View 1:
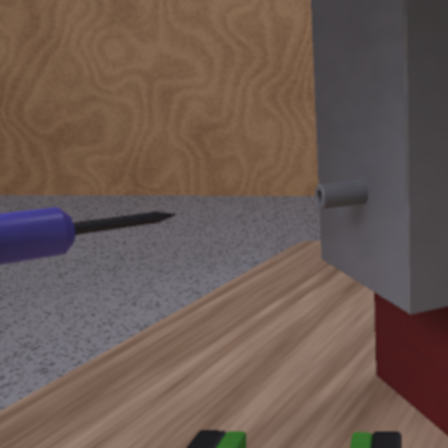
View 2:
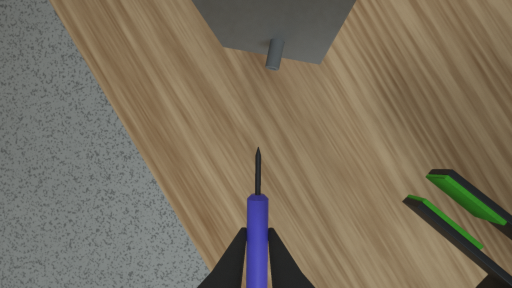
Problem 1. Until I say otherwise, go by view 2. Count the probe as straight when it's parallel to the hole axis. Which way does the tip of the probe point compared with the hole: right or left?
Left
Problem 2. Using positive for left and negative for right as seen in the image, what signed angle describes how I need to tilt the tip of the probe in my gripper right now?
-11°
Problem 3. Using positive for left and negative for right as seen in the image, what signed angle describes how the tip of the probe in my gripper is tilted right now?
11°
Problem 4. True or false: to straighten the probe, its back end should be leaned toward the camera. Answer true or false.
false
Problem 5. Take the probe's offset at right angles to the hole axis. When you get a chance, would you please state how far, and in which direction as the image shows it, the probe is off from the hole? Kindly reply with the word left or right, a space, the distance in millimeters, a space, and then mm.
right 1.1 mm
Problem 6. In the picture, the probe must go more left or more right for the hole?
More left
